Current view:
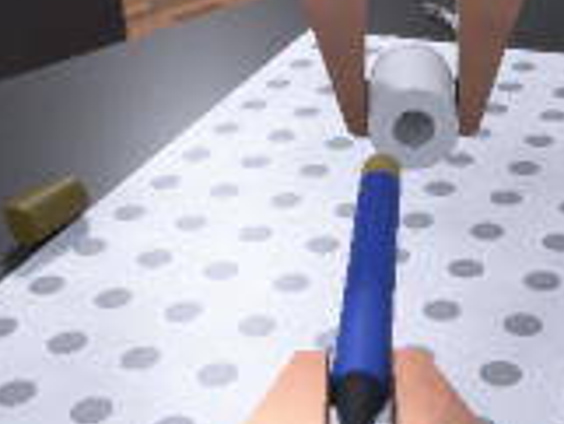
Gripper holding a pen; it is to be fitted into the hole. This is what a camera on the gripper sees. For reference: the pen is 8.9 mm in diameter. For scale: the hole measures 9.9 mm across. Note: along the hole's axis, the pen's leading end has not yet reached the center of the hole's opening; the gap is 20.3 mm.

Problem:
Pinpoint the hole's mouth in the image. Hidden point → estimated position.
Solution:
(413, 130)
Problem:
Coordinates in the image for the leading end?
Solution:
(381, 170)
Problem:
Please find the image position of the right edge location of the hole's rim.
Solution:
(434, 129)
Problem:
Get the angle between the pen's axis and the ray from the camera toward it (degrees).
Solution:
22 deg
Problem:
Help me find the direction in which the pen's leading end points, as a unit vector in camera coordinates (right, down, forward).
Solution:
[0.04, -0.37, 0.93]
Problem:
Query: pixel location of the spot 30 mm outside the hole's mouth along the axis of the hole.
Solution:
(417, 190)
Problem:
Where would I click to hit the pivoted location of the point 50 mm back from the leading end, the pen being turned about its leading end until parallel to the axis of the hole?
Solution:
(382, 296)
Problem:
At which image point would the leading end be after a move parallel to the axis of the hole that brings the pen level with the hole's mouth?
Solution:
(381, 130)
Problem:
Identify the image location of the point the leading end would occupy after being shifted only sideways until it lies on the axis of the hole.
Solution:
(416, 169)
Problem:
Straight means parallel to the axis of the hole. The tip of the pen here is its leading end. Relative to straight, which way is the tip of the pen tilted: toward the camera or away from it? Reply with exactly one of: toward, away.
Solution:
away
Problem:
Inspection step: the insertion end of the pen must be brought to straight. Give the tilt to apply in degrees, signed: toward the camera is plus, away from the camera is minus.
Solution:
6°
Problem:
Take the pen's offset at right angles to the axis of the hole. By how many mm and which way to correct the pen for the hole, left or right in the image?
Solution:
7.7 mm right
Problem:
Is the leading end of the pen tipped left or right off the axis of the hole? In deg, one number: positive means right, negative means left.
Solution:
2
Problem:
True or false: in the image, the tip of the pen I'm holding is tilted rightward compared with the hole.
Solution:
True
